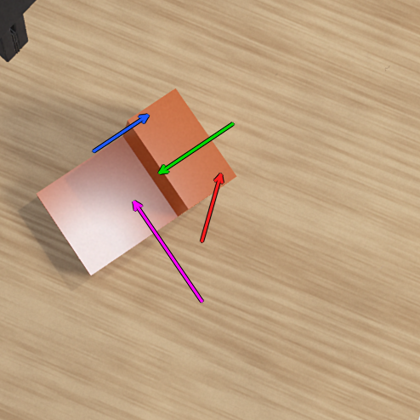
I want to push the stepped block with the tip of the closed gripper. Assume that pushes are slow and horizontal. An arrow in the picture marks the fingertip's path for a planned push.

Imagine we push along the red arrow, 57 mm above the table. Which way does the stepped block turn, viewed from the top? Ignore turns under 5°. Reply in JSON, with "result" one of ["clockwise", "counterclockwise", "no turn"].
{"result": "counterclockwise"}
